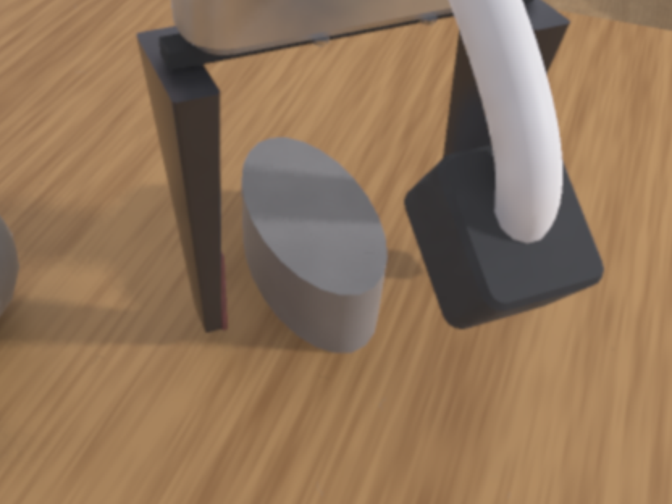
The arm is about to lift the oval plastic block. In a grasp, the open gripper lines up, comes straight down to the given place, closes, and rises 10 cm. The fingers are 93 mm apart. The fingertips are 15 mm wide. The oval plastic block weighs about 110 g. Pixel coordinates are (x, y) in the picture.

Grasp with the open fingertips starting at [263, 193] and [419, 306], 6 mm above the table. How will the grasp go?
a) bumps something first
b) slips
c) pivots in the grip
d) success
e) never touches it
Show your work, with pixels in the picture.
Way in: a finger hits the oval plastic block at [251, 152].
Answer: a
